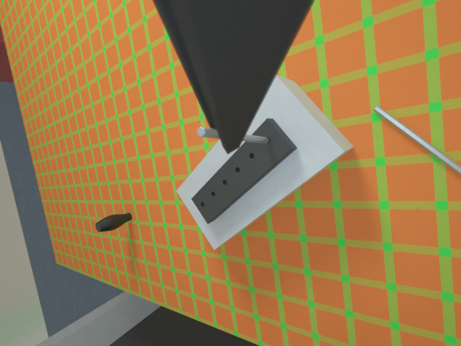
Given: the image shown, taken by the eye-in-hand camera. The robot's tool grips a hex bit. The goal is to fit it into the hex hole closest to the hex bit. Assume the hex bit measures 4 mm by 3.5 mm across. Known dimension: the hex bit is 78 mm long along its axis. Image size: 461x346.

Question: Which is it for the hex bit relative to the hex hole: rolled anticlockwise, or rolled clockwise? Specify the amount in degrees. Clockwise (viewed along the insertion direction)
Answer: Can't tell exactly from this view: somewhere between 10 degrees clockwise and 34 degrees anticlockwise. I'd look again from closer, or from another side.
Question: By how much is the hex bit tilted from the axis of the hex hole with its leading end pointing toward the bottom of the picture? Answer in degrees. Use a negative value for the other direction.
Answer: +5
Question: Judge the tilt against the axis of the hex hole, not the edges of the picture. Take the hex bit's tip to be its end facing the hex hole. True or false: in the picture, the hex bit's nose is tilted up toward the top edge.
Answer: False
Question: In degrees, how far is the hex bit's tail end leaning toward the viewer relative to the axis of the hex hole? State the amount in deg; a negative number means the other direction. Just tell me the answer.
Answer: +8
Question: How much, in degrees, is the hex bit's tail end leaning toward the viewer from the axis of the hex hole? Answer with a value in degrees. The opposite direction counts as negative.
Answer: +8
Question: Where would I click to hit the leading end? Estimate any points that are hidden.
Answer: (266, 140)
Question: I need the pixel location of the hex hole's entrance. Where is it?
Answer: (267, 140)
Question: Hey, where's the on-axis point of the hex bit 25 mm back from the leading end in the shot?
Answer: (252, 138)
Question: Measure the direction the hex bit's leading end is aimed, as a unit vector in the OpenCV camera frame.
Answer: [0.45, -0.08, 0.89]
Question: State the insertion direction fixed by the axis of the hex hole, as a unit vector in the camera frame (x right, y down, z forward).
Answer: [0.57, -0.17, 0.81]
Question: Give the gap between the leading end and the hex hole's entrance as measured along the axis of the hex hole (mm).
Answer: 2 mm
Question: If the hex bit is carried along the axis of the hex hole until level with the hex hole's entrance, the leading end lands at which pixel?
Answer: (267, 140)
